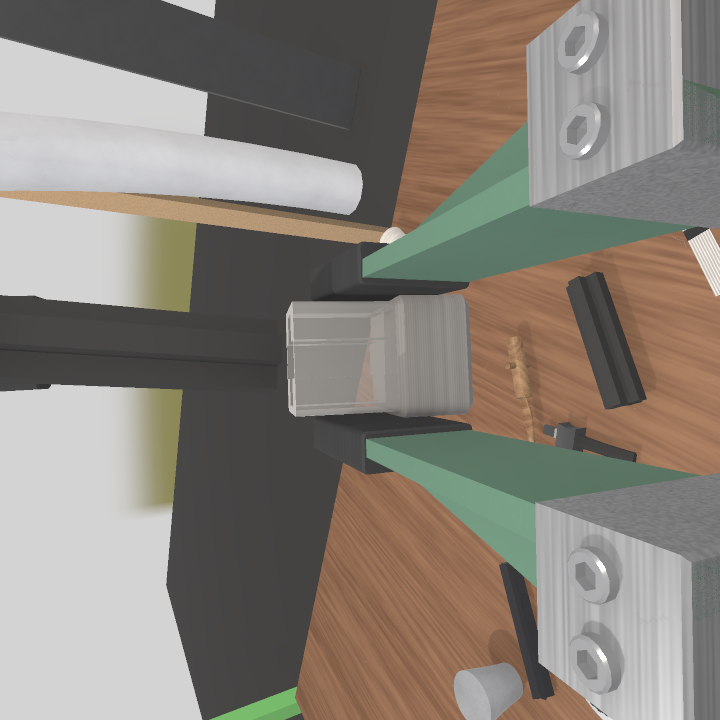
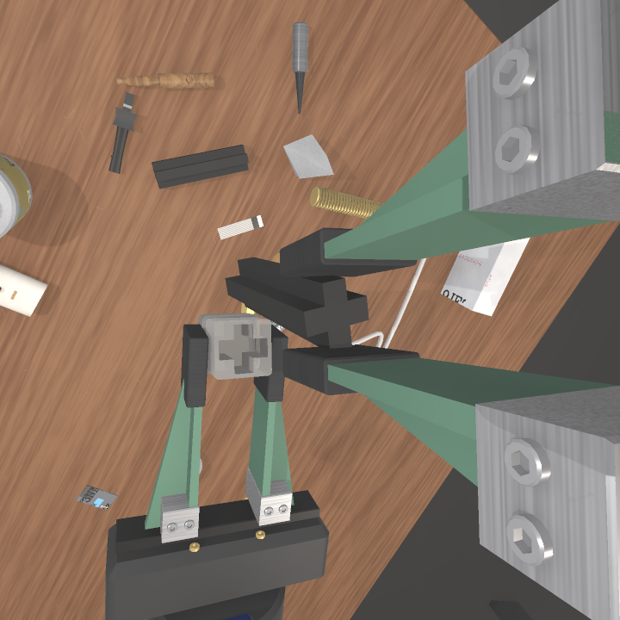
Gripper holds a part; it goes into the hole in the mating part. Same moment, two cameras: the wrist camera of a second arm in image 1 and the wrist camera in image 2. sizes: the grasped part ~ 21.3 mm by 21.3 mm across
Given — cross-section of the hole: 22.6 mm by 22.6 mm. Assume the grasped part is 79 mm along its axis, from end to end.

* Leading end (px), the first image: (275, 357)
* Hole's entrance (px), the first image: (290, 360)
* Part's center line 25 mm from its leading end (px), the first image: (189, 351)
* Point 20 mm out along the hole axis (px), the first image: (207, 363)
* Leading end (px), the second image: (249, 281)
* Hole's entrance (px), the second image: (243, 348)
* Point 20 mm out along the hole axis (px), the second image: (255, 354)
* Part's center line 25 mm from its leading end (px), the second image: (269, 289)
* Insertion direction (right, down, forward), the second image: [-0.38, -0.03, 0.93]
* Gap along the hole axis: 3 mm
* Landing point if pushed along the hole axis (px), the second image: (247, 282)
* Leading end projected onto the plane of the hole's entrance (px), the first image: (283, 356)
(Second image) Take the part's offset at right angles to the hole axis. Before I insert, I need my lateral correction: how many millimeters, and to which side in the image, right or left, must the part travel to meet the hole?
2 mm, left
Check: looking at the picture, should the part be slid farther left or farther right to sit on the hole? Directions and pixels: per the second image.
Farther left
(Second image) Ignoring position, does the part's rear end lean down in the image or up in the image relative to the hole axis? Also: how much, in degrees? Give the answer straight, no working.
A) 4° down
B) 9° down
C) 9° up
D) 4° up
B
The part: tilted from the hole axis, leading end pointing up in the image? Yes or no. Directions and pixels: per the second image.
Yes
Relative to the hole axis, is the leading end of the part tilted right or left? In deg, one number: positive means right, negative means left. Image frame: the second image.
-5
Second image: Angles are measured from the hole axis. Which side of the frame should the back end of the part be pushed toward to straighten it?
Left
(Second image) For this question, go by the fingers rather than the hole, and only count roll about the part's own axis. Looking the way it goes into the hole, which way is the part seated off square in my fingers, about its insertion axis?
Counterclockwise
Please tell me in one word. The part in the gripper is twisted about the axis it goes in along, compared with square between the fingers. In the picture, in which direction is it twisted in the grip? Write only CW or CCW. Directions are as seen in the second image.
CCW
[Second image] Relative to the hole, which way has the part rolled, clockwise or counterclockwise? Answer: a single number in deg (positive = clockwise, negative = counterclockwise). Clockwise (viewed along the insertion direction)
-11
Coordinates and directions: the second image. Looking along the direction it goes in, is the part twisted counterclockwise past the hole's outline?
Yes.
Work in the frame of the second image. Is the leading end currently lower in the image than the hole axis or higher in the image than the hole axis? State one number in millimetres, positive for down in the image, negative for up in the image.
-31
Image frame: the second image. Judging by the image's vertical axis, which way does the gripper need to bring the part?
Down
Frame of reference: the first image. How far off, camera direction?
31 mm too far from the camera.
